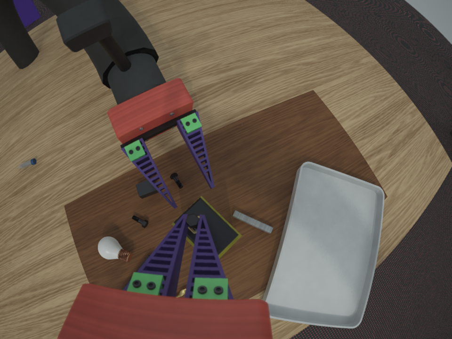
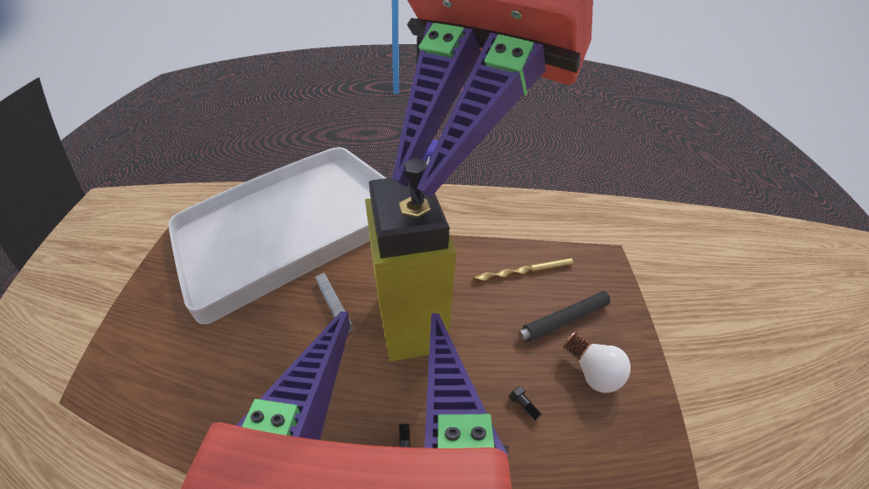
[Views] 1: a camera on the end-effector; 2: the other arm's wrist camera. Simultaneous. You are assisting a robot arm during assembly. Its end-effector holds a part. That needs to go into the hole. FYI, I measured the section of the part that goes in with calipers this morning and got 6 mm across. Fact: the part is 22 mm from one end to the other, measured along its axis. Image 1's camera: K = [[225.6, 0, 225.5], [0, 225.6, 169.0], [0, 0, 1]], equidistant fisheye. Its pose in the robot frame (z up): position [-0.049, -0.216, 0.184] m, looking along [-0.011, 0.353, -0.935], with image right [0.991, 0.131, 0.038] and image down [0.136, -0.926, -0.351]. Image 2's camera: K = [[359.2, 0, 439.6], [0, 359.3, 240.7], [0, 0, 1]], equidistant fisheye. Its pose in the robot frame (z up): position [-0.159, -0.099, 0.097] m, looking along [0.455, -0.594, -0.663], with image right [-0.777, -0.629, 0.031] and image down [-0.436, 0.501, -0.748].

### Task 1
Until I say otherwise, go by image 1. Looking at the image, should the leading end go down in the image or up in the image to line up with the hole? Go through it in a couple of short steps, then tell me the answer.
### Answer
Leading end at (196,227), hole at (196,224)
Gap along the axis ≈ 0.6 mm
Pushed straight in, it lands at (196,227)
Its miss has a component of 3.0 px down in the image
Scale that way ≈ 1.21 px/mm
Offset = 3.0 / 1.21 = 2.5 mm
Answer: up
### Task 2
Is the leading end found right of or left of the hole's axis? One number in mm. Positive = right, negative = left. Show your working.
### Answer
Leading end at (196,227), hole at (196,224)
Gap along the axis ≈ 0.6 mm
Pushed straight in, it lands at (196,227)
Its miss has a component of 0.1 px left
Scale that way ≈ 1.23 px/mm
Offset = 0.1 / 1.23 = 0.1 mm
Answer: -0.1
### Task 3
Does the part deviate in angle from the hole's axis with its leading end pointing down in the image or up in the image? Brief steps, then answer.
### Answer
Leading end at (196,227)
20 mm back along its center line: (192,220)
If it were straight, that would be at (193,224)
The difference has a component of 4.0 px up in the image
At about 1.36 px/mm, that's 4.0 / 1.36 = 2.9 mm
Its top leans asin(2.9 / 20) = 8° that way, so its leading end points down in the image
Answer: down
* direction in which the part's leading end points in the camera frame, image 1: [0.01, 0.48, 0.87]
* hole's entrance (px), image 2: (414,205)
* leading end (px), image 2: (417,201)
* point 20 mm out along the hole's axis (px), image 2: (414,167)
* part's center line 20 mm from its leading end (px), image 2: (415,167)
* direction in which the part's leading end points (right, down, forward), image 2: [0.01, 0.64, 0.77]
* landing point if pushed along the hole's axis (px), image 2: (417,202)
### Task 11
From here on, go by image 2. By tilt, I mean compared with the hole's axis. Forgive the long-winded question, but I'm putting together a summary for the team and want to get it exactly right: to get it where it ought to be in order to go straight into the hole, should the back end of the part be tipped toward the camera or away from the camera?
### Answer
Away
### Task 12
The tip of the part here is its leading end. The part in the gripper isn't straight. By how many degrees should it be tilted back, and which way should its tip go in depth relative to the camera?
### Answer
8°, tip toward the camera
